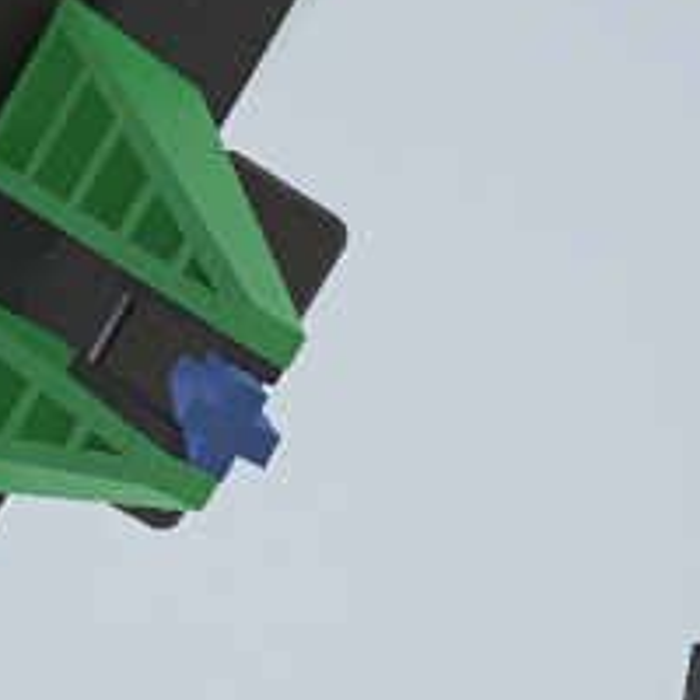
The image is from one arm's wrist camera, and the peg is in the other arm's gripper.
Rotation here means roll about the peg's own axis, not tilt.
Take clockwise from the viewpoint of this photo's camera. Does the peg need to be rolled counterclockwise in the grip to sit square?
no
